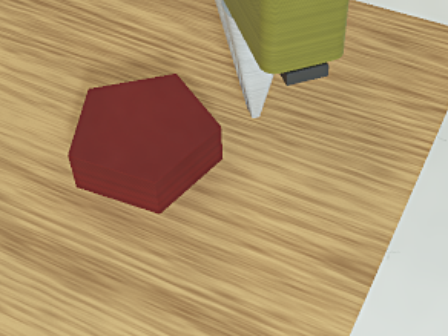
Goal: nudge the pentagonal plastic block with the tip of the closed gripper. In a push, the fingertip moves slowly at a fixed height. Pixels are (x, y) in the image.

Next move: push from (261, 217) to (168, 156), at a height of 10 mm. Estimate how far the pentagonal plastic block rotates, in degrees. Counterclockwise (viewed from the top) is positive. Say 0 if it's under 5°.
0
